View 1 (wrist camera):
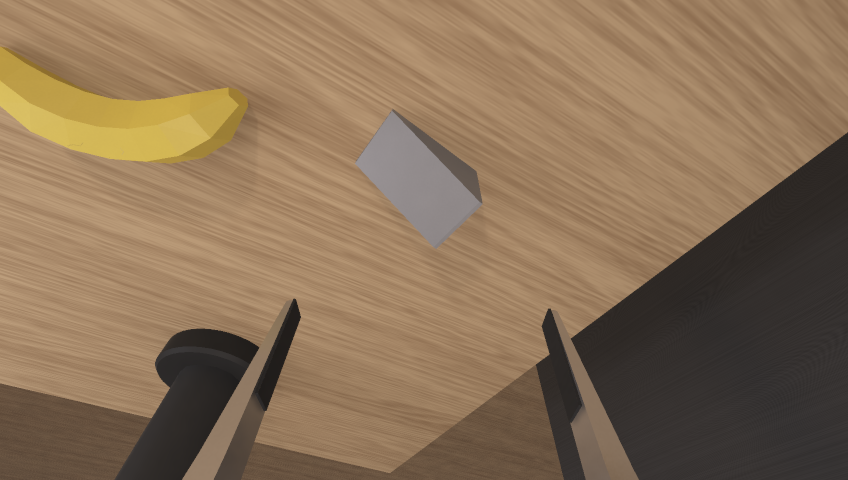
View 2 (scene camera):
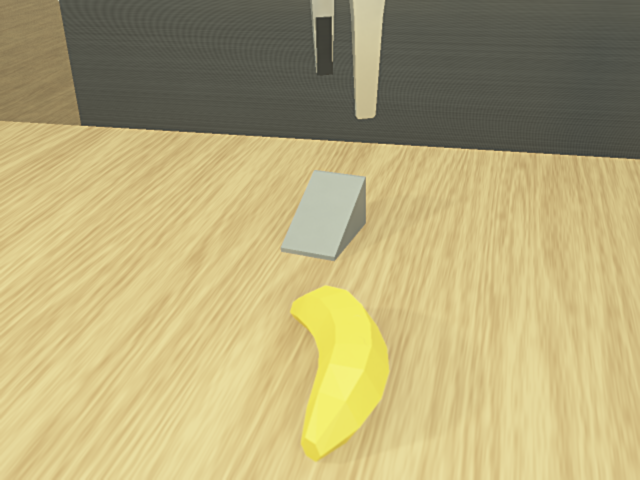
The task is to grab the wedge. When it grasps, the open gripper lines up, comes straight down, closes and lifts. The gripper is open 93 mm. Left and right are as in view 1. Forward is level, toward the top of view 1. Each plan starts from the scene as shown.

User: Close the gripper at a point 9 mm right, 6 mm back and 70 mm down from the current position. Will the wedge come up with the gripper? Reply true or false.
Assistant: false

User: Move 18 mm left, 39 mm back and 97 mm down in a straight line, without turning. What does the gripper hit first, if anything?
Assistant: The table

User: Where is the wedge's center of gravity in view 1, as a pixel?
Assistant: (427, 184)

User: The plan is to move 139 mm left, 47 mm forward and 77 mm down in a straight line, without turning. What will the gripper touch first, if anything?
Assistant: The banana

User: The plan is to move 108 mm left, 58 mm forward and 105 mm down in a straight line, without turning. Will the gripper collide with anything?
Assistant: Yes
